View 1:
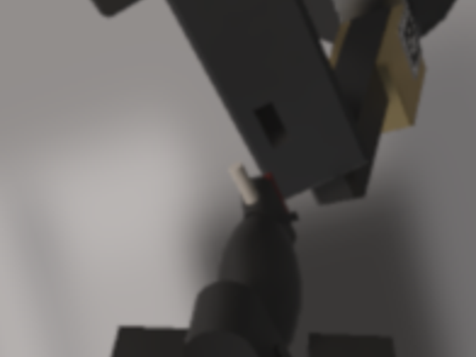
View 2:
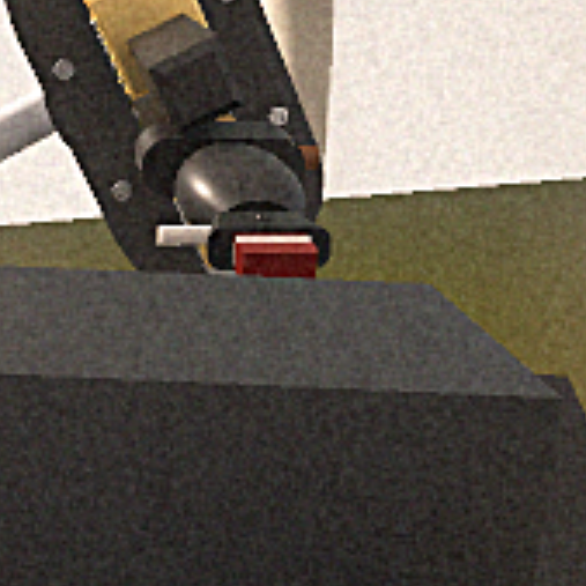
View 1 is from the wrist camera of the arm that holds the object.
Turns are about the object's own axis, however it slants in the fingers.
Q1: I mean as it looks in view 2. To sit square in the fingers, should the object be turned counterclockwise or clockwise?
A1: Counterclockwise

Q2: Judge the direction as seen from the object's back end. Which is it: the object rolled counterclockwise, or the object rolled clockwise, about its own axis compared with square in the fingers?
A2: Counterclockwise
